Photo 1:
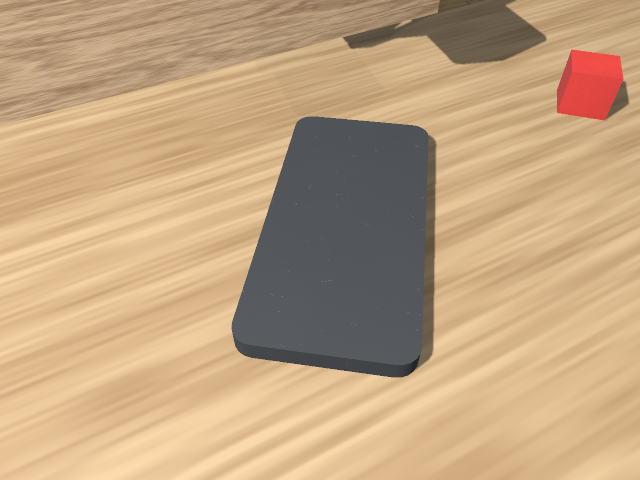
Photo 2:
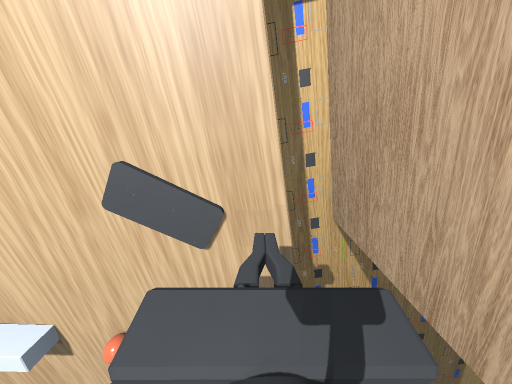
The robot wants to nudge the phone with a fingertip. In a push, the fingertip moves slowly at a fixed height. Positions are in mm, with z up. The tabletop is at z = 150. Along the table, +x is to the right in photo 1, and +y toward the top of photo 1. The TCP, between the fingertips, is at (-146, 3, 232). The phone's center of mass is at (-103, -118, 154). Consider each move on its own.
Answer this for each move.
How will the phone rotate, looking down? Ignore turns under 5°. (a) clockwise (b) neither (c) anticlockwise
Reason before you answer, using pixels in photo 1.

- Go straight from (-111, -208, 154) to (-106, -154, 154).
Center of mass: (346, 220)
Path: (330, 410) to (341, 282)
The line of the push goes through the center of mass.
That leaves almost no lever to turn it.
Answer: b

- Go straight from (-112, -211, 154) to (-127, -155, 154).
Center of mass: (346, 220)
Path: (327, 416) to (288, 286)
Looking along the push, its line passes 33 mm left of the center of mass.
Pushing on the left turns it clockwise.
Answer: a

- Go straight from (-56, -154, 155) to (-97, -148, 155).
Center of mass: (346, 220)
Path: (466, 283) to (362, 271)
Looking along the push, its line passes 29 mm left of the center of mass.
Pushing on the left turns it clockwise.
Answer: a

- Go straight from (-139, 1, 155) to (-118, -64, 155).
Center of mass: (346, 220)
Path: (280, 81) to (314, 146)
Looking along the push, its line passes 3 mm left of the center of mass.
That leaves almost no lever to turn it.
Answer: b

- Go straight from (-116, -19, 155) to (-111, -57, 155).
Center of mass: (346, 220)
Path: (318, 99) to (327, 139)
The line of the push goes through the center of mass.
That leaves almost no lever to turn it.
Answer: b
